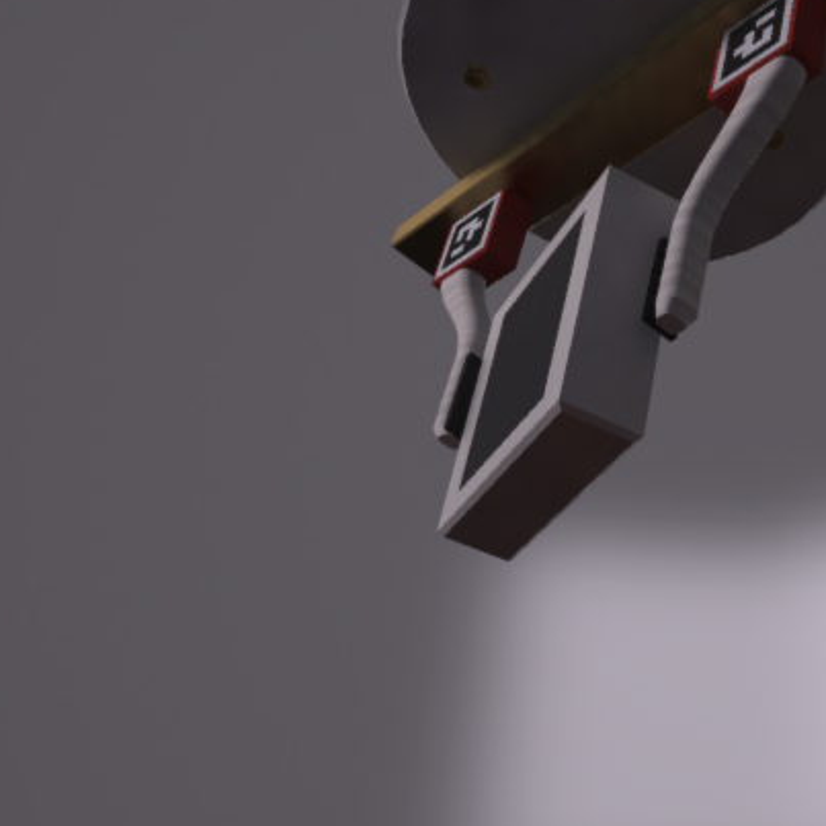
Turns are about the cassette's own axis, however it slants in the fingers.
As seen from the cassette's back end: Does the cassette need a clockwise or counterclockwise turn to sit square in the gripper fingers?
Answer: Counterclockwise
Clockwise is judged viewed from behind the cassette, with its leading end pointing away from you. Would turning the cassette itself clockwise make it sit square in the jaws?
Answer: No
